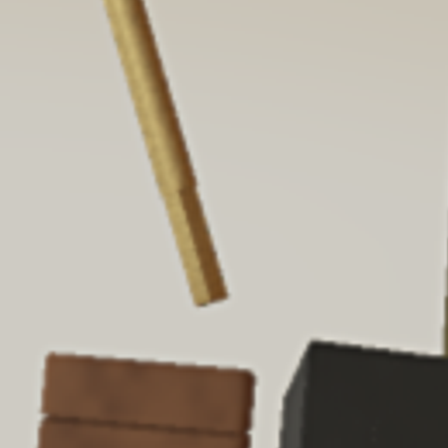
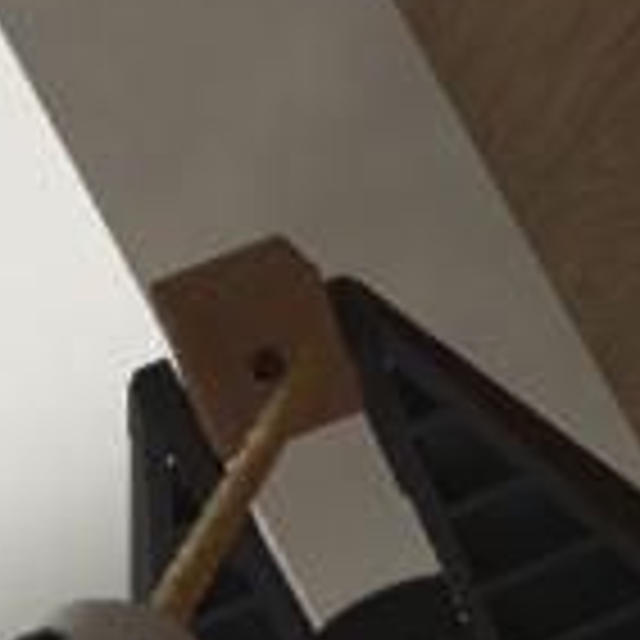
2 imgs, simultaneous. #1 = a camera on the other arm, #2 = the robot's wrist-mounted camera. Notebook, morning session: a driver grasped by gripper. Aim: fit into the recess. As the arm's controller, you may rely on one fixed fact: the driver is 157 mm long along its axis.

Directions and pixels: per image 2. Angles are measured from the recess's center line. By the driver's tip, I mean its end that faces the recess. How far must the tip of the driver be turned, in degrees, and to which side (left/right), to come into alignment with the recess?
19 degrees, left
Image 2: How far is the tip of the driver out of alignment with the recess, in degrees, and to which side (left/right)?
19 degrees, right
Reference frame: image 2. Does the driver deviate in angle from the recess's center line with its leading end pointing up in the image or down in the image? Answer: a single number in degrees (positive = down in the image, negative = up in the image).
-9
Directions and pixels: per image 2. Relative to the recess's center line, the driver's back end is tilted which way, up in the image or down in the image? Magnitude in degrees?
9° down
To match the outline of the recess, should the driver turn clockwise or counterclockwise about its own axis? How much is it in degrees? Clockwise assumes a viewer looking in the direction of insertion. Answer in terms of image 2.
Unclear from this view: somewhere between 13° clockwise and 22° counterclockwise. I'd look again from closer, or from another side.
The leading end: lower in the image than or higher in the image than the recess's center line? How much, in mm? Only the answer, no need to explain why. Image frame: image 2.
1.7 mm higher
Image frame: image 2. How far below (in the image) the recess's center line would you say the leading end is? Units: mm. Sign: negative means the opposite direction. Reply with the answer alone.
-1.7
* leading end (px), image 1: [212, 303]
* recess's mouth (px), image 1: [155, 362]
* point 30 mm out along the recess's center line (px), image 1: [185, 14]
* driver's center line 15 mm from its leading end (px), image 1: [163, 135]
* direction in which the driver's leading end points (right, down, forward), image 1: [0.28, 0.96, -0.07]
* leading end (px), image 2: [315, 358]
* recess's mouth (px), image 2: [268, 364]
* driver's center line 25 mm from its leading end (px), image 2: [267, 440]
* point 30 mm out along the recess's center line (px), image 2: [313, 422]
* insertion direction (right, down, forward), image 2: [0.03, -0.24, 0.97]
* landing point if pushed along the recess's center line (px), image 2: [307, 349]
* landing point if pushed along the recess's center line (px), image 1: [207, 366]
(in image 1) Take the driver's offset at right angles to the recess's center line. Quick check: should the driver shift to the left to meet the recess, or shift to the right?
It should shift to the left.
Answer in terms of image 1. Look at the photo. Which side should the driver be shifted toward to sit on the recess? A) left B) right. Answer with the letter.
A
